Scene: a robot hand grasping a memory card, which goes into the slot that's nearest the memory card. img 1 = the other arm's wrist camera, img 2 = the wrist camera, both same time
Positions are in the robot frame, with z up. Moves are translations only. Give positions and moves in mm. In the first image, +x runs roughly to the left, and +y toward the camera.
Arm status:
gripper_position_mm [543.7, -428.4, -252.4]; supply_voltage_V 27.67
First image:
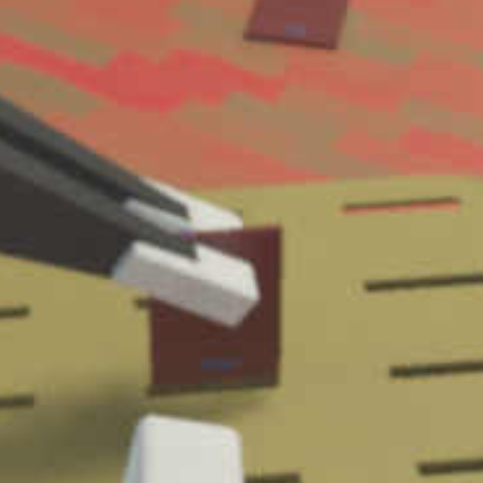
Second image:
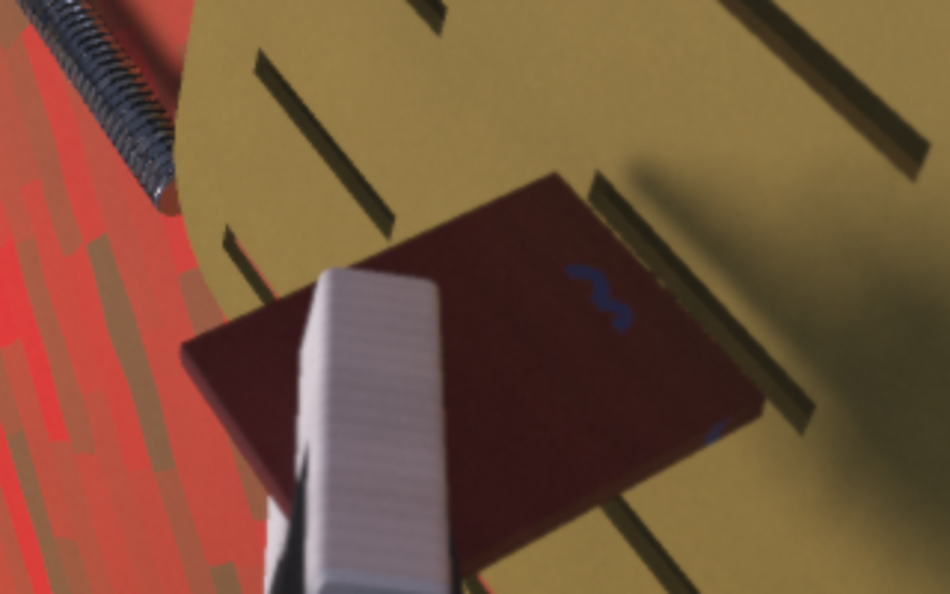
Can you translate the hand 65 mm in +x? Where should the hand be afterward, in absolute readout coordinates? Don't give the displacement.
[608.7, -428.4, -252.4]

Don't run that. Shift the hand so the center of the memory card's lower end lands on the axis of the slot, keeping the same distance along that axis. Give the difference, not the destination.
[0.1, -2.8, 0.0]
